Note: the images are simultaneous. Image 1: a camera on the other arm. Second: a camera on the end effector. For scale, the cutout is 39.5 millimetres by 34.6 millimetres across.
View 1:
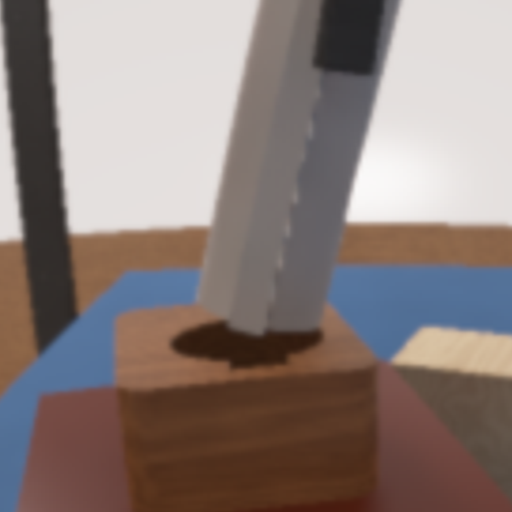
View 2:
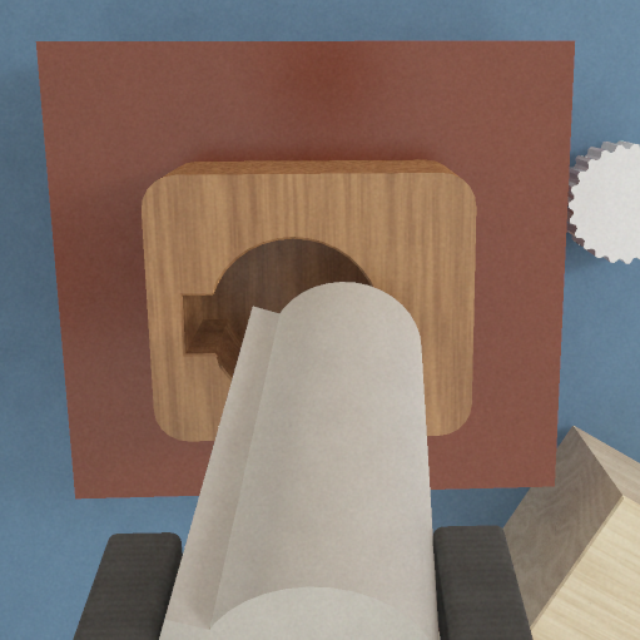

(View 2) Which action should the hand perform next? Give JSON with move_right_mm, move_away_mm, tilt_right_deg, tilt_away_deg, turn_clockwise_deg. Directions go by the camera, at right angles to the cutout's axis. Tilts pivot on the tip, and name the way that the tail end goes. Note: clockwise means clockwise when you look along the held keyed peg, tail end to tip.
{"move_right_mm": -10.4, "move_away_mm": -4.2, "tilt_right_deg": 3, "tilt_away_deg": -14, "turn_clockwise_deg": -17}
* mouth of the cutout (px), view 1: (246, 337)
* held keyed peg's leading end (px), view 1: (259, 309)
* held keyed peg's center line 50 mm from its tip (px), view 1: (304, 105)
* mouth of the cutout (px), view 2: (294, 323)
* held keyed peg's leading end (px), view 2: (345, 350)
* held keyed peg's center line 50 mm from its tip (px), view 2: (331, 516)
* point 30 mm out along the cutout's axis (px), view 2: (288, 369)
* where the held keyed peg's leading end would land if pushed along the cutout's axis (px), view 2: (345, 344)
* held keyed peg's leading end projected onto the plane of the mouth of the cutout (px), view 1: (259, 324)
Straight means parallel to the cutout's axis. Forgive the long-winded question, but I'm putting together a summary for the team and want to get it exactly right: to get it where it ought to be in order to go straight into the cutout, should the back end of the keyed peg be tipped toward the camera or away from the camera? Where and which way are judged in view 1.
Away
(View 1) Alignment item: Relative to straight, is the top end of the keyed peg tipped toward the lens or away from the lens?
The top end is tipped 2° toward the lens.
